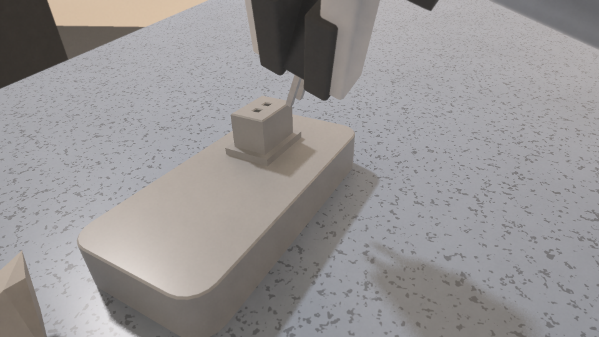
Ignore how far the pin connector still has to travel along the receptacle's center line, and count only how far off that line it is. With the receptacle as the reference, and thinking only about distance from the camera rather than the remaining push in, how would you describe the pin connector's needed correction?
Further from the camera

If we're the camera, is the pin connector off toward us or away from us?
toward us

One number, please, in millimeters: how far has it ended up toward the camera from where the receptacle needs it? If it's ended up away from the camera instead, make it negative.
+12 mm

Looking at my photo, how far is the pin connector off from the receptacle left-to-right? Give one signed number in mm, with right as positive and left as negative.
+9 mm

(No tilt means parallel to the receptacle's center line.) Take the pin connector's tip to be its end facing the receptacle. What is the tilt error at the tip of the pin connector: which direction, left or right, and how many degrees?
Left, 17°

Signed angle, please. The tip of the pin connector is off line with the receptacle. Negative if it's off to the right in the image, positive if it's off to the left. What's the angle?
17°

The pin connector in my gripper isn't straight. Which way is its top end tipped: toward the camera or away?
Toward the camera.
